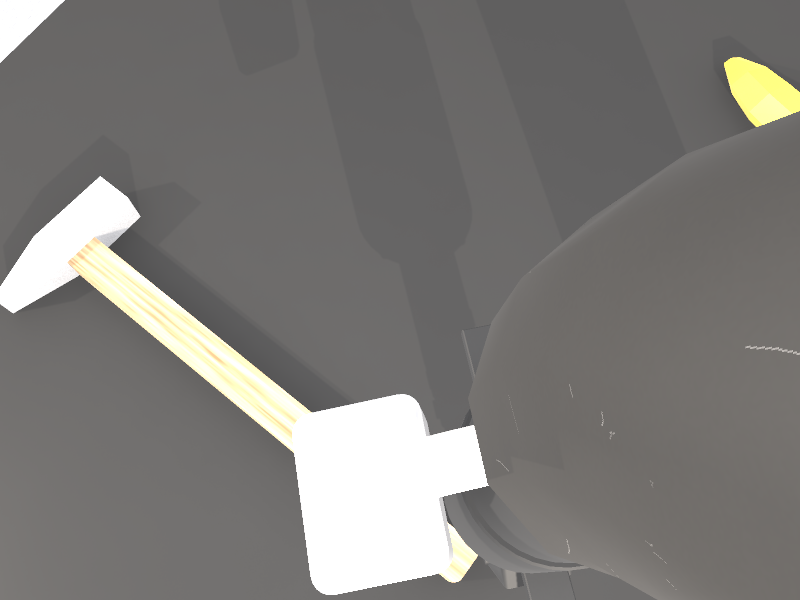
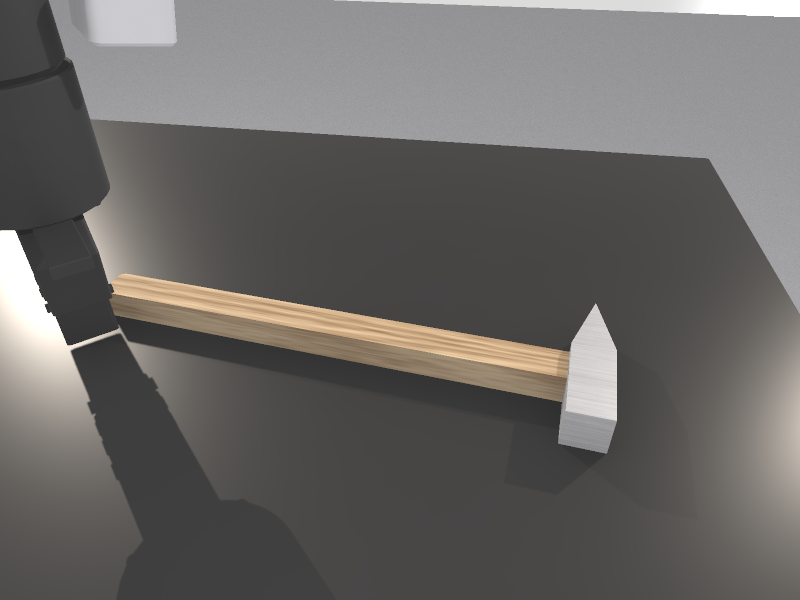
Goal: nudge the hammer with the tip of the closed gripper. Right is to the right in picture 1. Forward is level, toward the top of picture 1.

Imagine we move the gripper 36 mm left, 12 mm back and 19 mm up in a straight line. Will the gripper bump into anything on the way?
Yes
